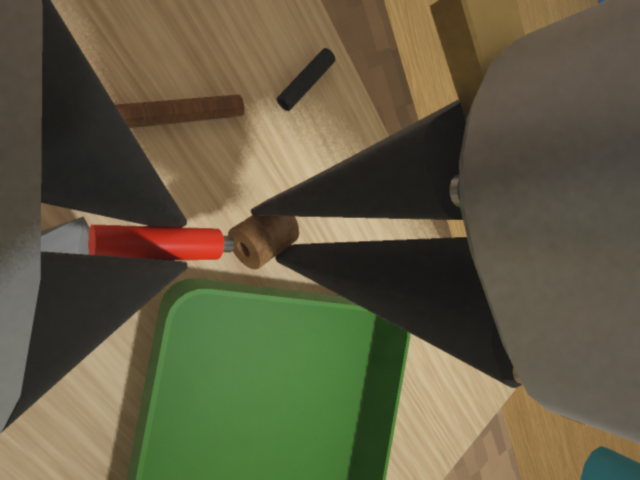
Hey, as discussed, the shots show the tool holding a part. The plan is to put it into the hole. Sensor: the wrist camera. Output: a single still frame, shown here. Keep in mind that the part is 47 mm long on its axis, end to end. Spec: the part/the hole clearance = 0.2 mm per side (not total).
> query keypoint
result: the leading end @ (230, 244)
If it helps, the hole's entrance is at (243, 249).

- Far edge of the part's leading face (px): (226, 246)
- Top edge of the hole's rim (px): (238, 242)
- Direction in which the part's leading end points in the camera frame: [0.77, 0.01, 0.64]
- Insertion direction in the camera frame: [0.64, -0.50, 0.59]
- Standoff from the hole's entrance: 4 mm
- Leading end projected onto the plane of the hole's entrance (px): (238, 238)
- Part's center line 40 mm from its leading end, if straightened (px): (135, 306)

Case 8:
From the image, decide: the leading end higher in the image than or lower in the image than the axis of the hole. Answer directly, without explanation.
Higher

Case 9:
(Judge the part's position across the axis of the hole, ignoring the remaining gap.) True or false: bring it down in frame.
True

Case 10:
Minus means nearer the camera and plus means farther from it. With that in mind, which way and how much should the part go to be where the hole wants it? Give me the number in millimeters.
+2 mm

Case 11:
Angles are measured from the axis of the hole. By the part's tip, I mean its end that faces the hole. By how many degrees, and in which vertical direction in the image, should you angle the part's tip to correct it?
30° up

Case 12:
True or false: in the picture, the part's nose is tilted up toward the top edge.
False
